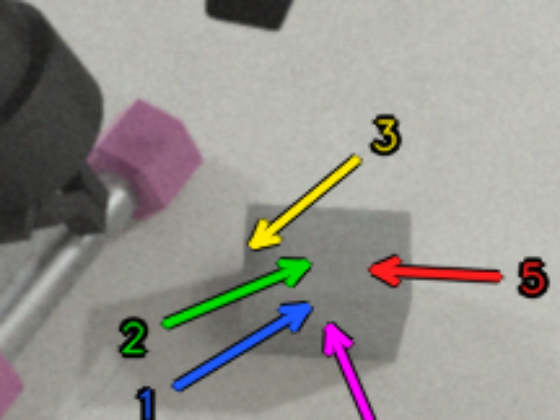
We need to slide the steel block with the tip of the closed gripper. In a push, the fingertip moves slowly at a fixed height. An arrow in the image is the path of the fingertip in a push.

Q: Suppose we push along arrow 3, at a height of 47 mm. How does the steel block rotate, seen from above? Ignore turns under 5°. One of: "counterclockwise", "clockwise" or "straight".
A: counterclockwise
